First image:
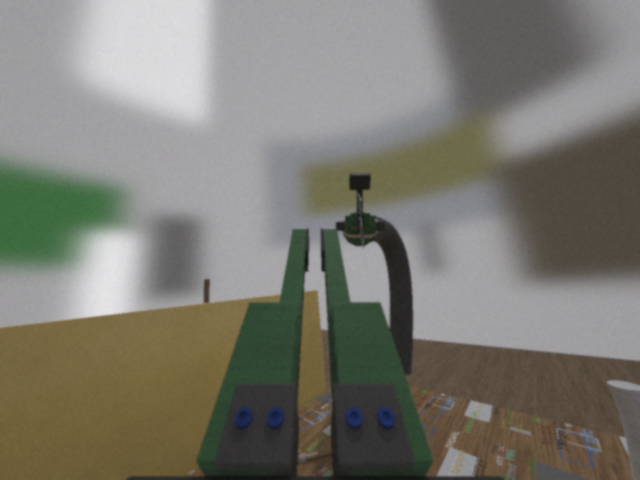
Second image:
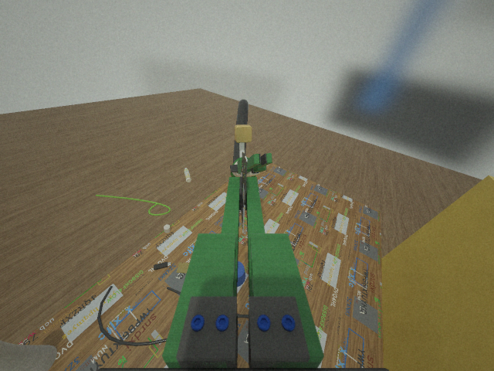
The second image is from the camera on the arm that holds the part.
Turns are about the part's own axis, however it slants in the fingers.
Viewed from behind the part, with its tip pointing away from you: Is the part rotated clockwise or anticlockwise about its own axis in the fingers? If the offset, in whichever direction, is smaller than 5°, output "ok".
ok

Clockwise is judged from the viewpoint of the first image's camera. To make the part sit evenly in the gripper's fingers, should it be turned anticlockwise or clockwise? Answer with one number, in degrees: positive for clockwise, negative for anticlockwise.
3

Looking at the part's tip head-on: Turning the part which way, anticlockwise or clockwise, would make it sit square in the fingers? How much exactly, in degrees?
clockwise, 3°
